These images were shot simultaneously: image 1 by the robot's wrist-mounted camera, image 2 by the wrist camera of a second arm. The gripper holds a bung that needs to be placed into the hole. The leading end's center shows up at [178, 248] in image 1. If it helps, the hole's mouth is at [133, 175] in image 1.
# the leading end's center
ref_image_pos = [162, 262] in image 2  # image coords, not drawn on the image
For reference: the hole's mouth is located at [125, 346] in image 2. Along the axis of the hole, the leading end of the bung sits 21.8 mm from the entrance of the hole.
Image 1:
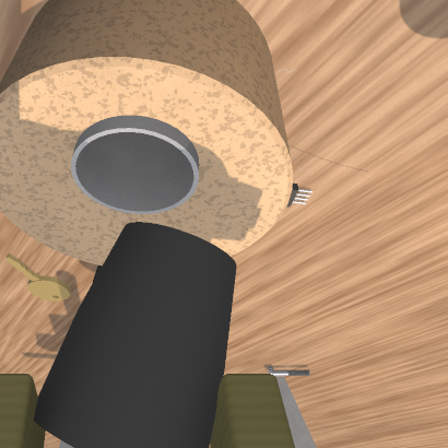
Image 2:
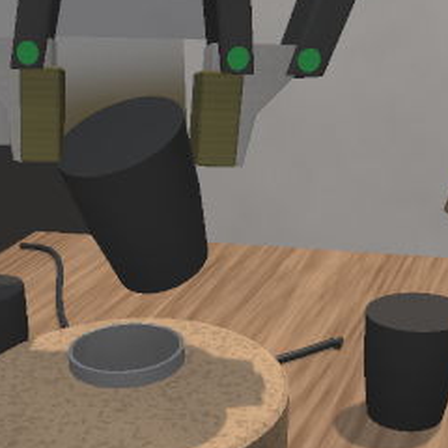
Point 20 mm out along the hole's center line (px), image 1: [124, 243]
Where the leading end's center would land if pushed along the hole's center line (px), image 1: [181, 170]
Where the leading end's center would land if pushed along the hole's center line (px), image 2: [167, 337]
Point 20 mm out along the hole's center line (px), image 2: [119, 277]
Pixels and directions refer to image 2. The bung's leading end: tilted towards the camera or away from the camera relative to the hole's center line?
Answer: Away
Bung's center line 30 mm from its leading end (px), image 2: [127, 163]
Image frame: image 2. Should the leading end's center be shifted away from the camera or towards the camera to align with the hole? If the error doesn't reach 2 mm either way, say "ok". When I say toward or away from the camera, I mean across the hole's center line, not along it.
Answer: Towards
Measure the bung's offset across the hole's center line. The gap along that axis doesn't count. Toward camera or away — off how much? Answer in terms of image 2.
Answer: 3.4 mm away from the camera.
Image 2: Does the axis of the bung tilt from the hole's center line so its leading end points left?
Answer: No
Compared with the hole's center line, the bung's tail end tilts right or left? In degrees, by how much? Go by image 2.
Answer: Left, 13.9 degrees
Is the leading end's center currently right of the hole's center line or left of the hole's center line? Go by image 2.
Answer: Right
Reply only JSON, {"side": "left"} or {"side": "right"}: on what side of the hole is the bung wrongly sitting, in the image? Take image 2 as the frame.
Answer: {"side": "right"}
